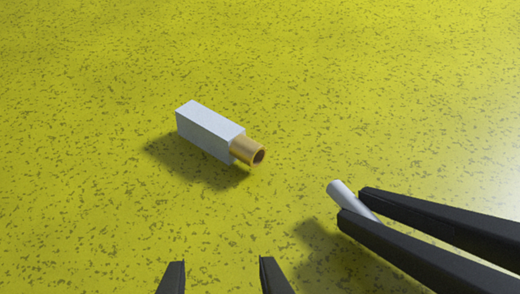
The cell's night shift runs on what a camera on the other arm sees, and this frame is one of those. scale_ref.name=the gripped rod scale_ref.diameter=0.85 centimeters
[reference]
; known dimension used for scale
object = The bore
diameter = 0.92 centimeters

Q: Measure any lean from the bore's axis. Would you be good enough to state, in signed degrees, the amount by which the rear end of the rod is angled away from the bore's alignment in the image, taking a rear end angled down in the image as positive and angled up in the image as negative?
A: +15°

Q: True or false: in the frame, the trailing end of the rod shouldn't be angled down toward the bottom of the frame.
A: True

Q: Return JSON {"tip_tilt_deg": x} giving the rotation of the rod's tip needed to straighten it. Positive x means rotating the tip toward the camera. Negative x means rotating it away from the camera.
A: {"tip_tilt_deg": 10}

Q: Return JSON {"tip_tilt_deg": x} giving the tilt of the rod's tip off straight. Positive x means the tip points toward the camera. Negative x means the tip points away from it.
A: {"tip_tilt_deg": -10}

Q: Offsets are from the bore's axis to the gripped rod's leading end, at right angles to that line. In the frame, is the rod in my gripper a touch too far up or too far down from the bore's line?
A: up

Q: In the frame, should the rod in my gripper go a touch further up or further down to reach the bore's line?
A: down

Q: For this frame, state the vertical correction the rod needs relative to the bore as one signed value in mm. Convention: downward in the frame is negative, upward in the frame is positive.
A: -6 mm
